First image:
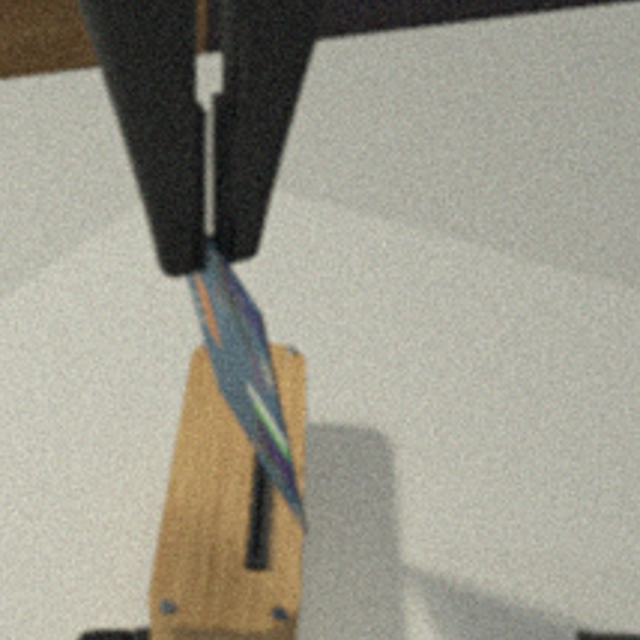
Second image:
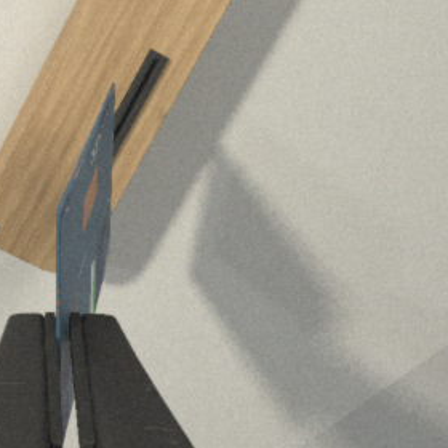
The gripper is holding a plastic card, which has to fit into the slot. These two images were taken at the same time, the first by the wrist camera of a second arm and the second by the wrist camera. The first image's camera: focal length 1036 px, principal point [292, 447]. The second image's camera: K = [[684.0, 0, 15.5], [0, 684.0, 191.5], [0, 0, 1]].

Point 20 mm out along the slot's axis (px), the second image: [127, 147]
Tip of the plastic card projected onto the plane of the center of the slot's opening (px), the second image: [99, 161]
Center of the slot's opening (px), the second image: [114, 137]
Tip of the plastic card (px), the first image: [261, 459]
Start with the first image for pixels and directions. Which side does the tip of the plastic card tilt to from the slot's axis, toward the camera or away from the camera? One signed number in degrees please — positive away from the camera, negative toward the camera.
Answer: +17.6
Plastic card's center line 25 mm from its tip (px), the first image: [247, 404]
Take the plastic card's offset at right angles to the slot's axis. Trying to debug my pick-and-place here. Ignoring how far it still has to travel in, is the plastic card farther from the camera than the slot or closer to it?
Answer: Closer
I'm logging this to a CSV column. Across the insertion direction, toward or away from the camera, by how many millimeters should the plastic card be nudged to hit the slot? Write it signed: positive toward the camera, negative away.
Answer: -8.8
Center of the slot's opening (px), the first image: [261, 489]
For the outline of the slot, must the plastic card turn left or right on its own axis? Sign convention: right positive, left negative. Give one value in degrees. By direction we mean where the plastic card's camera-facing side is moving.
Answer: -27.8
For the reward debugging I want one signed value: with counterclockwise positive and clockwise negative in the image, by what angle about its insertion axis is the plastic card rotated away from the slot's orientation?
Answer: 27.8°
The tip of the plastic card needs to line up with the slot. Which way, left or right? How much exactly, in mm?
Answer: Right, 0.6 mm
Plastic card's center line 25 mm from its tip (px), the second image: [100, 207]
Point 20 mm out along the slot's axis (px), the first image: [264, 435]
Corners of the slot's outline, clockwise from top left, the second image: [153, 62], [157, 64], [77, 210], [73, 208]
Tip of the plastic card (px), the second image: [110, 172]
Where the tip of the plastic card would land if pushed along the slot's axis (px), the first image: [257, 510]
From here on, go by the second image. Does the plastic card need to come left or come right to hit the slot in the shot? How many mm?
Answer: Right, 4.5 mm
